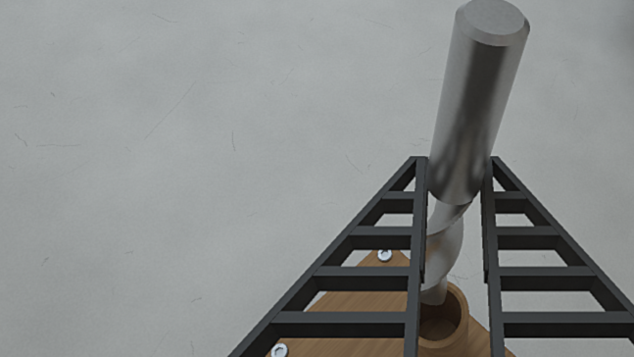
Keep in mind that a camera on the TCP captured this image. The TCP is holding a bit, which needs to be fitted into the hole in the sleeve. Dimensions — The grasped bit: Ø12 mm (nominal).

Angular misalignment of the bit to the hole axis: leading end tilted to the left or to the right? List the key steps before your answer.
Leading end at (425, 294)
50 mm back along its center line: (448, 198)
If it were straight, that would be at (416, 200)
The difference has a component of 32.8 px to the right
At about 4.47 px/mm, that's 32.8 / 4.47 = 7.3 mm
Its back end leans asin(7.3 / 50) = 8° that way, so its leading end points to the left
=> Left
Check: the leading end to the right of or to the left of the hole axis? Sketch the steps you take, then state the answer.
Leading end at (425, 294), hole at (435, 311)
Gap along the axis ≈ 2.4 mm
Pushed straight in, it lands at (425, 297)
Its miss has a component of 8.3 px to the left
Scale that way ≈ 3.42 px/mm
Offset = 8.3 / 3.42 = 2.4 mm
=> Left
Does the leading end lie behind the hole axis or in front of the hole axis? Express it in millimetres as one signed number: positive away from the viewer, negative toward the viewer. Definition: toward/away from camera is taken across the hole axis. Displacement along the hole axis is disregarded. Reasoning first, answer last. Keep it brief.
Leading end at (425, 294), hole at (435, 311)
Gap along the axis ≈ 2.4 mm
Pushed straight in, it lands at (425, 297)
Its miss has a component of 15.5 px away from the viewer
Scale that way ≈ 3.41 px/mm
Offset = 15.5 / 3.41 = 4.5 mm
=> 4.5
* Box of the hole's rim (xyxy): [408, 285, 461, 339]
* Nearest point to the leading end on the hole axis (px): (434, 308)
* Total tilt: 8 degrees
